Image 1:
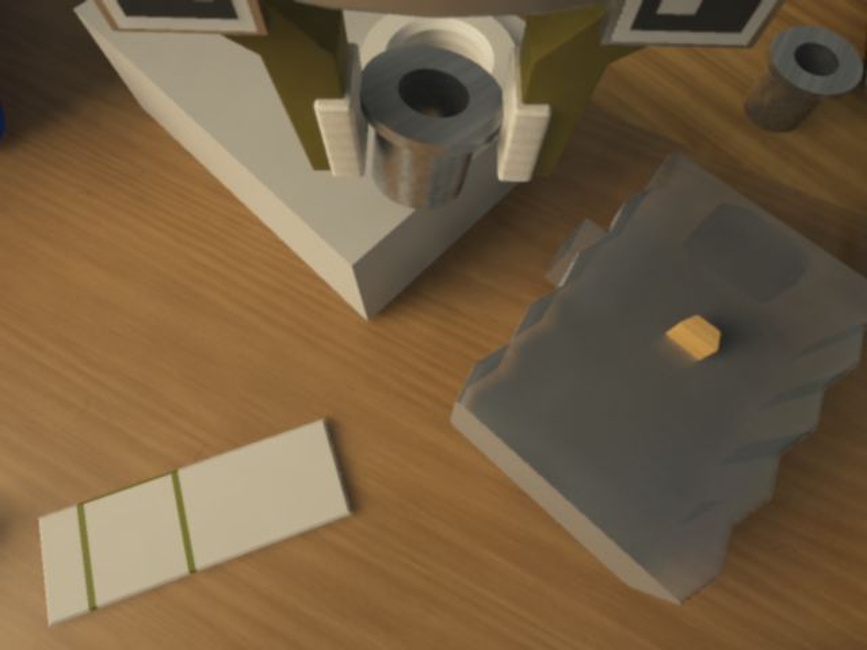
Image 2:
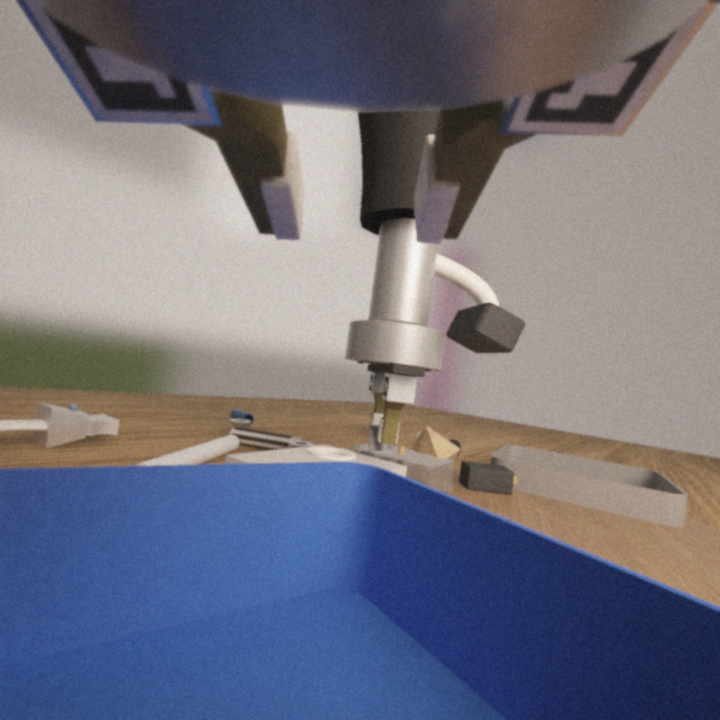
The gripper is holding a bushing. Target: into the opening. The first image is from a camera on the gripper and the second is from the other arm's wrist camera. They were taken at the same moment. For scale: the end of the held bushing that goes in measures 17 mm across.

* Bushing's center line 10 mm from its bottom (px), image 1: [426, 129]
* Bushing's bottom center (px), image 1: [418, 173]

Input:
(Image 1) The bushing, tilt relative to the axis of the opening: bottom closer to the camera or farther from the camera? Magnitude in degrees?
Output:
9° closer
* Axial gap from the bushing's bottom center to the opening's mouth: 5.1 mm
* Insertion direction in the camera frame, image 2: [-0.13, 0.99, -0.03]
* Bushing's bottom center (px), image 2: [381, 450]
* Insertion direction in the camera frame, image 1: [-0.02, 0.34, 0.94]
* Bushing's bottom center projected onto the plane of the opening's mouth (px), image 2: [380, 457]

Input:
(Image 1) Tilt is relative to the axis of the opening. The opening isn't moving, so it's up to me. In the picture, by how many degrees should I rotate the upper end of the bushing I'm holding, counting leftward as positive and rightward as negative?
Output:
9°

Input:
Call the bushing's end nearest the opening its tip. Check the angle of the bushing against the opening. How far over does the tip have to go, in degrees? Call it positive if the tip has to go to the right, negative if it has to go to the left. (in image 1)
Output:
+9°
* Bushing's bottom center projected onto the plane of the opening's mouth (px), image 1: [418, 190]
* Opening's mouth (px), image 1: [439, 57]
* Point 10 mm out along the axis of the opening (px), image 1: [440, 15]
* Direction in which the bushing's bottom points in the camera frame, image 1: [-0.17, 0.47, 0.86]
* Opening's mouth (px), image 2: [331, 451]

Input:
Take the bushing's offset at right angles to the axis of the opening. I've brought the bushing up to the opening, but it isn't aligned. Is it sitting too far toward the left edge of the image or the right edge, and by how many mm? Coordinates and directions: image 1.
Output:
The left edge, 3.9 mm

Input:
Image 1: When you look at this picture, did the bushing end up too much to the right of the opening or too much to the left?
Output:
left

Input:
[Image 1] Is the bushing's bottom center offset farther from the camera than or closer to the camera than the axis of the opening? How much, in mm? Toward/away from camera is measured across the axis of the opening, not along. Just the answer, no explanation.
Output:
33.3 mm closer

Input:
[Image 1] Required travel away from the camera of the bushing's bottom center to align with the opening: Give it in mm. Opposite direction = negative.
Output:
33.3
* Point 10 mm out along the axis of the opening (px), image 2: [333, 436]

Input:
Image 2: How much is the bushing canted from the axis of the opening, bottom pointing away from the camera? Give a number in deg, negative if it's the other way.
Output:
-7

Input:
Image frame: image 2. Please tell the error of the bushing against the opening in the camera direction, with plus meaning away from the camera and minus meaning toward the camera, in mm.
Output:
+1.9 mm

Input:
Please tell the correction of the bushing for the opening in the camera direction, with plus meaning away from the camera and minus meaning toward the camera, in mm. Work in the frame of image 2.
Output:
-1.9 mm

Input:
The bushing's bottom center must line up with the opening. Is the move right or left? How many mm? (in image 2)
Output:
33.5 mm left

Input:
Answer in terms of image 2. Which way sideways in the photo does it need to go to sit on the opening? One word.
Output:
left
